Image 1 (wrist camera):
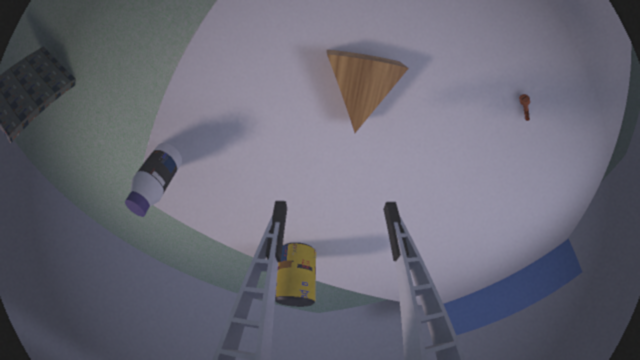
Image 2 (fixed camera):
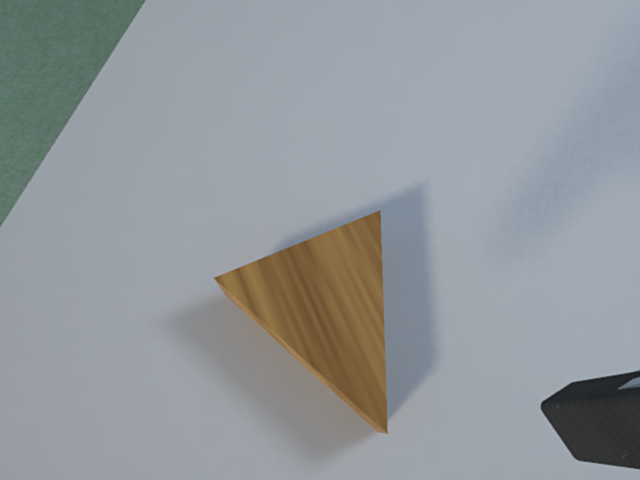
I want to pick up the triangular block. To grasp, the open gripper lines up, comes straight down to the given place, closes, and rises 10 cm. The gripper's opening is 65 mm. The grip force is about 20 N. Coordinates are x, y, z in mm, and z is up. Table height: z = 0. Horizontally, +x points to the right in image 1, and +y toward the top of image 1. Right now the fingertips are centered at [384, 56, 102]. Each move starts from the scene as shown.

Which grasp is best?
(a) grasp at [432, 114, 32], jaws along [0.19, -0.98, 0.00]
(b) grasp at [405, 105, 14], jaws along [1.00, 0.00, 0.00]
(b)

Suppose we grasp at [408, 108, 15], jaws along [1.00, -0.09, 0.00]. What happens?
It's held firmly, and lifts cleanly.

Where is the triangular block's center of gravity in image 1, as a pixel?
[362, 82]

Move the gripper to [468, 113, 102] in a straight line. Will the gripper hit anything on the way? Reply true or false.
false

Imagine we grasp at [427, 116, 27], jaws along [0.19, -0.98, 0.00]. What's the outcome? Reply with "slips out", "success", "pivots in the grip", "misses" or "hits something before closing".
misses

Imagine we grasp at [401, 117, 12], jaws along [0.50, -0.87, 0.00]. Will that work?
No

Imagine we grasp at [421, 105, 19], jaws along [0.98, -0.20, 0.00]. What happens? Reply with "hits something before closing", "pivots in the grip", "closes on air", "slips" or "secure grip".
hits something before closing

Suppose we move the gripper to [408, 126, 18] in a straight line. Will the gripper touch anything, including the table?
Yes
